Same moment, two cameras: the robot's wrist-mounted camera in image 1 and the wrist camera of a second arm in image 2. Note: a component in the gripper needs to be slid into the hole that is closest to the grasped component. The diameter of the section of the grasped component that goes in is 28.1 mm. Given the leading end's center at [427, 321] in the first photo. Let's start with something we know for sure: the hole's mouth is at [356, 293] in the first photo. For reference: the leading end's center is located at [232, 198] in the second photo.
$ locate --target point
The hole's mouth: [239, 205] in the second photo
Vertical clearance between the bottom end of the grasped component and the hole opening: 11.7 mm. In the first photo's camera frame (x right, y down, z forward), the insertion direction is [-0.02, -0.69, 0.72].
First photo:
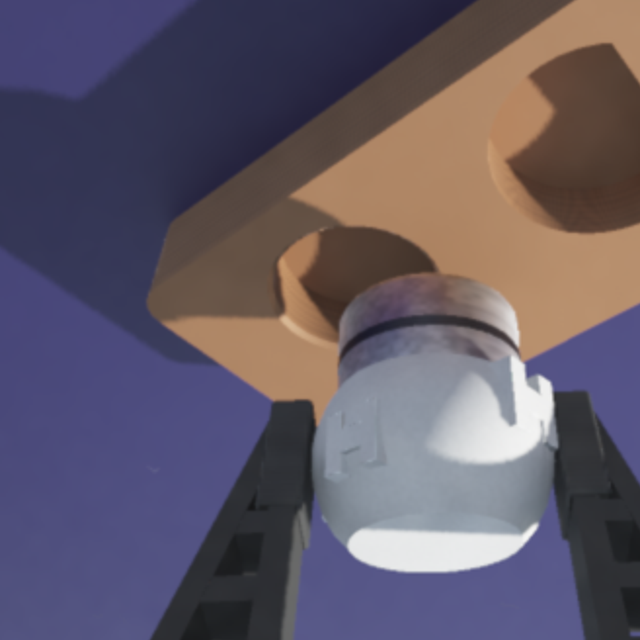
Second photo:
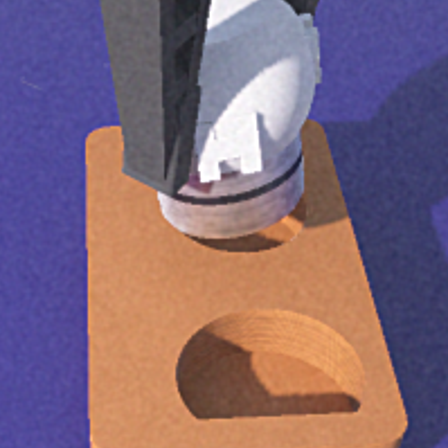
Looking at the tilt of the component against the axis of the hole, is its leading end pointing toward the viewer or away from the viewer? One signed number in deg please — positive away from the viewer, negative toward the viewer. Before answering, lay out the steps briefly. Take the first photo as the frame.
If it were straight, the component would be seen about 46° from end-on
It's seen about 57° from end-on
Its tail end leans 57 - 46 = 11° away from the viewer, so its leading end points toward the viewer
So: -11
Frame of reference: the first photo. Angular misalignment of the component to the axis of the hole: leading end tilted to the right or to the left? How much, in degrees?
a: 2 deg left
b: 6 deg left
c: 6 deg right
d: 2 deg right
a
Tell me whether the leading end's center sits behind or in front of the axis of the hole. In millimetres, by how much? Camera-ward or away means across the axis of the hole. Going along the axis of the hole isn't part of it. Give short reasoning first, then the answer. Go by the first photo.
The first photo: leading end at [427, 321], hole at [356, 293]
The second photo: leading end at [232, 198], hole at [239, 205]
Let g be the gap along the axis, d the offset away from the first photo's camera, and s the offset to the right in the first photo
s ≈ 12.0 mm
In the first photo it looks 3.8 mm out along the axis: 0.7 g + 0.72 d - 0.04 s = 3.8
In the second photo it looks -1.6 mm across the axis (right is positive): -0.85 d - 0.52 s = -1.6
Solving: g = 11.7 mm, d = -5.5 mm
So: In front, 5.5 mm
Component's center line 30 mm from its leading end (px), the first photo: [434, 501]
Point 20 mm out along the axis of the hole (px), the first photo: [350, 382]
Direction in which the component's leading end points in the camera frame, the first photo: [-0.04, -0.82, 0.57]
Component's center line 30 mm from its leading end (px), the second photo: [211, 49]
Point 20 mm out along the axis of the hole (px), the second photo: [246, 123]
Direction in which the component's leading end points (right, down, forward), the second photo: [0.21, 0.68, 0.70]
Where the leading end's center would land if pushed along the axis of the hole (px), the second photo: [228, 244]
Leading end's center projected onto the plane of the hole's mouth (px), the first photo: [427, 271]
